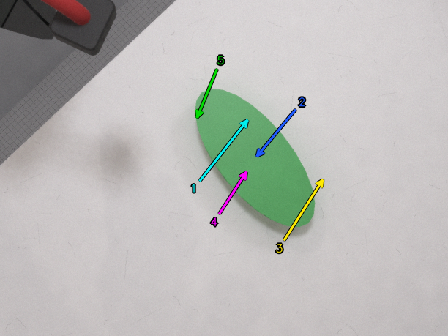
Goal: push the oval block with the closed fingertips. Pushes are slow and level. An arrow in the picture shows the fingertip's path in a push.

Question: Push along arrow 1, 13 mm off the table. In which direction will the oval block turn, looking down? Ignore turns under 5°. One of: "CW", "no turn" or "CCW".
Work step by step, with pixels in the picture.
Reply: The push goes from [200, 180] to [246, 120].
In the picture, it goes mostly up.
The center of mass is at [253, 158].
The push's line passes left of the center of mass.
Pushing up, left of the center of mass, turns it clockwise.
Answer: CW
